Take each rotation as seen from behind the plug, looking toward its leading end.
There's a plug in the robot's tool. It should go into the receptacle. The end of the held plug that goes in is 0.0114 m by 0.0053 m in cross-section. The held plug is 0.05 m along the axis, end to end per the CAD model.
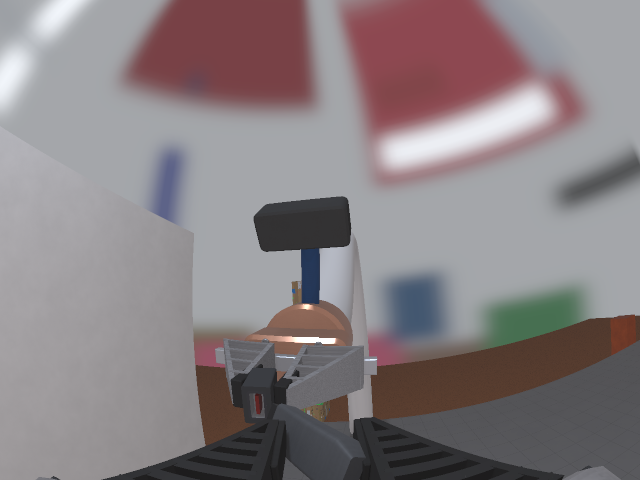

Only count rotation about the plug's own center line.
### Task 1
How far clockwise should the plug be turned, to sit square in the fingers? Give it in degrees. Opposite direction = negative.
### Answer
-23.5
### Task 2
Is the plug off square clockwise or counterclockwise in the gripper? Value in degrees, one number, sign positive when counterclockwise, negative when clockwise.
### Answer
-23.5
